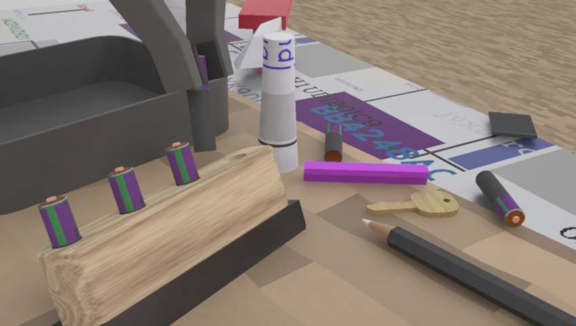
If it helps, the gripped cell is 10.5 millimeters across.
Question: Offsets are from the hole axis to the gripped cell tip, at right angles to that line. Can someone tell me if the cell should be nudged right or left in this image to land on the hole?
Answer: It should be nudged right.
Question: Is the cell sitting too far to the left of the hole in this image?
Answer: Yes
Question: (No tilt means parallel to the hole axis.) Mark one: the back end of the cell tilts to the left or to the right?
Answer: right
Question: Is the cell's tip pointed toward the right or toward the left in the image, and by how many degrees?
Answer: Toward the left, 10°
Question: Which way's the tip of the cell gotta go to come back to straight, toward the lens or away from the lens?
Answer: Away
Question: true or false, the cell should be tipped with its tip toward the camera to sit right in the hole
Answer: false
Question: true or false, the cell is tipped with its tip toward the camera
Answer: true
